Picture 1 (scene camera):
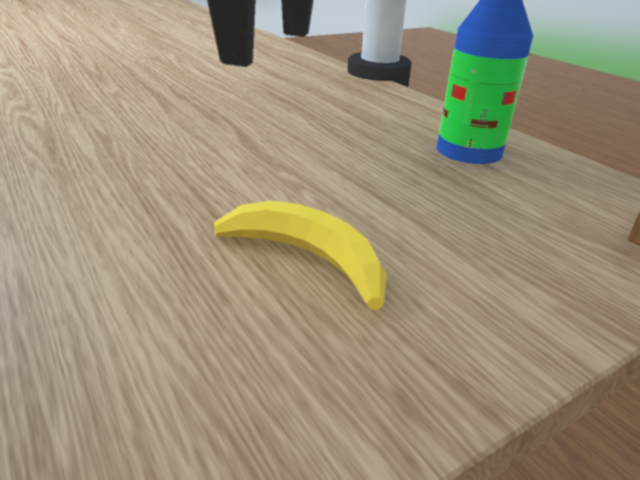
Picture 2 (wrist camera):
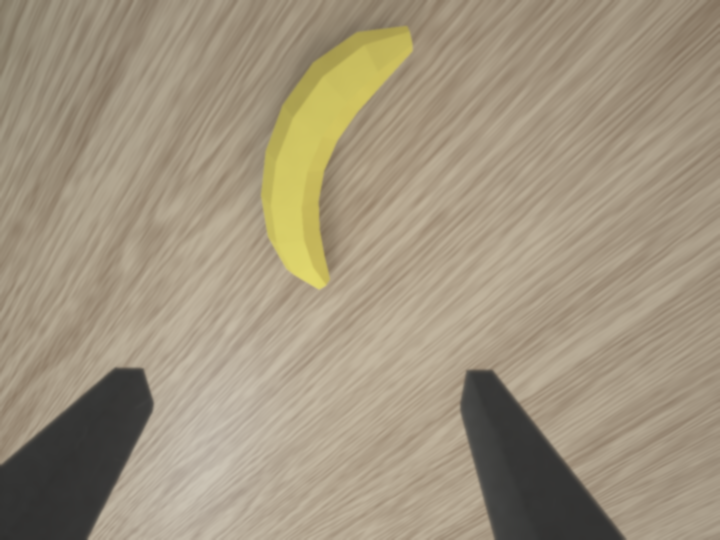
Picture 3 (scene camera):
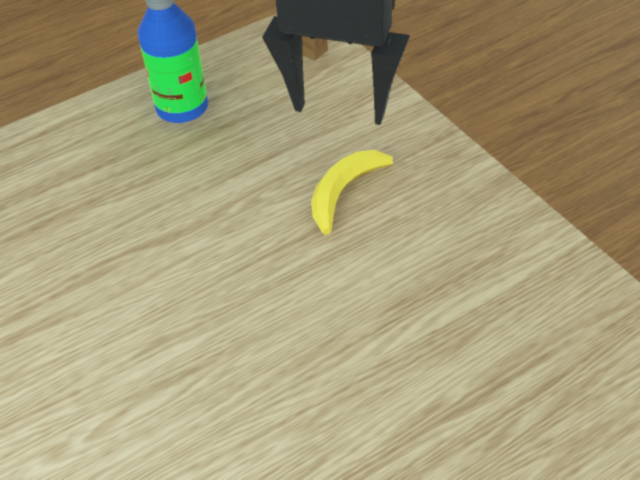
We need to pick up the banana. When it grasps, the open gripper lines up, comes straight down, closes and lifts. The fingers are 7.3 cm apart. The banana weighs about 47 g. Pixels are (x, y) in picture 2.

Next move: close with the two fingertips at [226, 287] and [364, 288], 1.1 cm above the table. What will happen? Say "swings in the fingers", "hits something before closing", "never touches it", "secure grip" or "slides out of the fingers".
slides out of the fingers
